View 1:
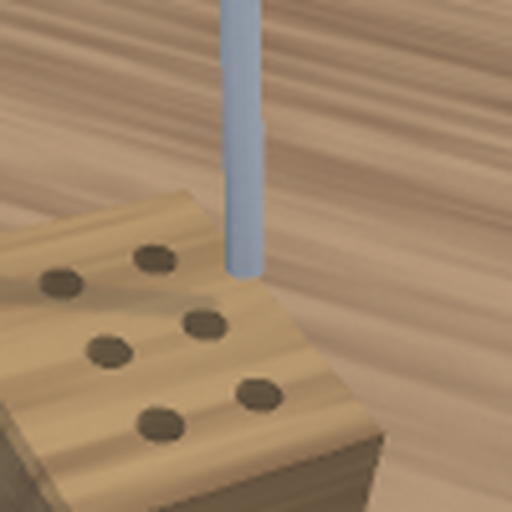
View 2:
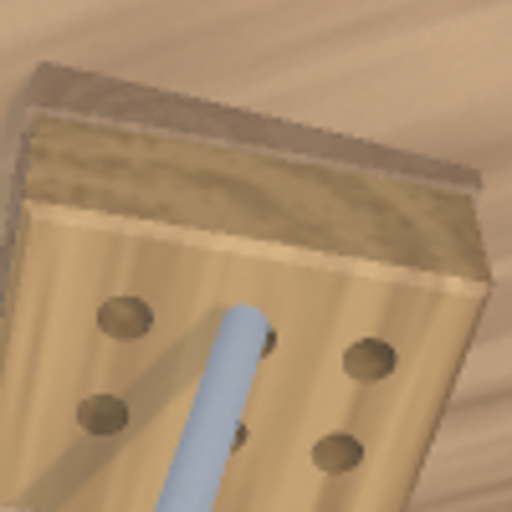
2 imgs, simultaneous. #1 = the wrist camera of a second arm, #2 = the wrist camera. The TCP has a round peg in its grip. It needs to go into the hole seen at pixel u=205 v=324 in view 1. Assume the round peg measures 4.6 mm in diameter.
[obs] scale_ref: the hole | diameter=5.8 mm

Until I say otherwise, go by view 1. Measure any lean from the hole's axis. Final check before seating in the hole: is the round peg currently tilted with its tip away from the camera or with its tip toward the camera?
It is tilted with its tip 8° toward the camera.
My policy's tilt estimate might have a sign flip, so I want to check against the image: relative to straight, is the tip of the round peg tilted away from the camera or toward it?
The tip is tilted toward the camera.
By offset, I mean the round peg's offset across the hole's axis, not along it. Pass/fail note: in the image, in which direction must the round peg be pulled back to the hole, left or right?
Left
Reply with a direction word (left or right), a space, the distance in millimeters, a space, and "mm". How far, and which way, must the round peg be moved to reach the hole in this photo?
left 3.7 mm
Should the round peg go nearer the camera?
Yes
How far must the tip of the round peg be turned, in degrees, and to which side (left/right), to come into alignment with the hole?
9 degrees, left
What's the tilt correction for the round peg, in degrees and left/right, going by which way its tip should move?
9° left
